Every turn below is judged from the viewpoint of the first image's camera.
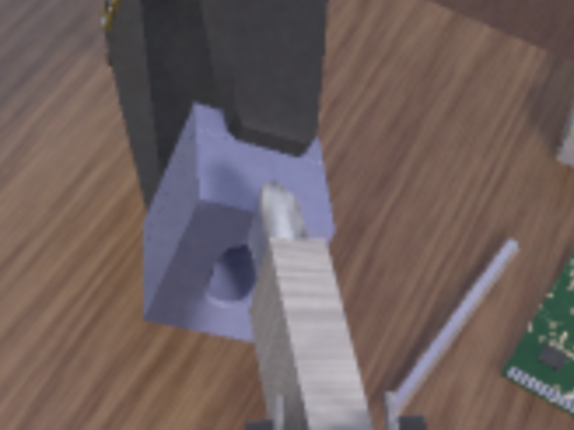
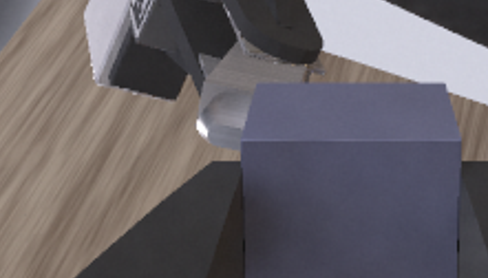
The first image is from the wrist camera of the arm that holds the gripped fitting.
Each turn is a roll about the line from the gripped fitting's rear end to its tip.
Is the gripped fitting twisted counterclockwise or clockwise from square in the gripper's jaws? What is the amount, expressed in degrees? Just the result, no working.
clockwise, 15°
